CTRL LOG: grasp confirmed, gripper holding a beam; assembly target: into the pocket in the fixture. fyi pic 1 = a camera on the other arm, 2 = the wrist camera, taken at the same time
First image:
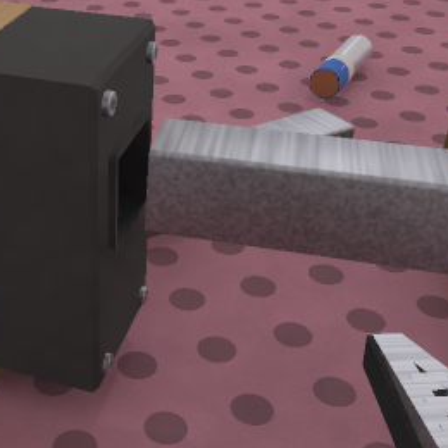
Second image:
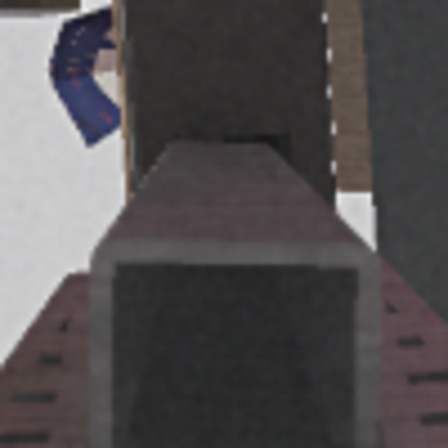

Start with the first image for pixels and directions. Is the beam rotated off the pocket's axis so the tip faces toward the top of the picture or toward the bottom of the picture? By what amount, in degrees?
down, 3 deg
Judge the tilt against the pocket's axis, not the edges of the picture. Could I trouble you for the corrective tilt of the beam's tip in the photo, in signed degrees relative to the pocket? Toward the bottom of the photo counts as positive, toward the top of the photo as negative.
-3°
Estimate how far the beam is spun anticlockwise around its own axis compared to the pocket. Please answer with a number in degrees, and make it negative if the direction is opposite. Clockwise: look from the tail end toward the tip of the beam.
-4
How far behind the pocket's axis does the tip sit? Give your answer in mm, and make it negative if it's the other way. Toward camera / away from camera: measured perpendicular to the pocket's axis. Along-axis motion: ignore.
4.0
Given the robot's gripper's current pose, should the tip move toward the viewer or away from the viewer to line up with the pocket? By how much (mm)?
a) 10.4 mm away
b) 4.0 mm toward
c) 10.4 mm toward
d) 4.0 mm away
b
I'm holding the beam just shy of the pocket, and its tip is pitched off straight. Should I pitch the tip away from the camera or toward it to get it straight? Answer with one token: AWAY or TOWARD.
AWAY
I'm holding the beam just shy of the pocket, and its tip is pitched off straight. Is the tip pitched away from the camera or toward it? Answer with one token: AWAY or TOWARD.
TOWARD
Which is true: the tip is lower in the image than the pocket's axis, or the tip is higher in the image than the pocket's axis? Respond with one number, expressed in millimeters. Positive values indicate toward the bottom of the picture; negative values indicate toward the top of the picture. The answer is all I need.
-2.3
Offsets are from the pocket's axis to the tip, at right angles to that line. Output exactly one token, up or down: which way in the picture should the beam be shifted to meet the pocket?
down
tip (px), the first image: (155, 173)
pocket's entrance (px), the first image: (133, 180)
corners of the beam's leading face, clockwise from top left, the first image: (165, 116), (160, 194), (144, 233), (149, 149)
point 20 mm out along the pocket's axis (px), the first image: (222, 196)
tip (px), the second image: (218, 194)
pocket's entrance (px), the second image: (240, 191)
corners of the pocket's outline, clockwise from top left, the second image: (182, 140), (291, 132), (298, 241), (189, 249)
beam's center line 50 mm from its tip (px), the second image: (221, 229)
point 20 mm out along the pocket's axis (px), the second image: (256, 202)
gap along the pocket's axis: 3.6 mm
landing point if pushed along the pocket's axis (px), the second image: (216, 192)
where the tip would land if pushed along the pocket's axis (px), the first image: (139, 171)
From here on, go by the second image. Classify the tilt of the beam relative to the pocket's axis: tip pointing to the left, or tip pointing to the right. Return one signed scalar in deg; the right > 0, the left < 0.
6
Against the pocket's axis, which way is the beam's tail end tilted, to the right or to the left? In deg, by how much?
left, 6 deg
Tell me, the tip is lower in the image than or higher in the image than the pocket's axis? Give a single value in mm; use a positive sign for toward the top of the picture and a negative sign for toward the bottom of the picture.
-0.3
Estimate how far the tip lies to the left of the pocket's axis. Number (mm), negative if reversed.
4.6
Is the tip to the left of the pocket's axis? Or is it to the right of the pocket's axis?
left
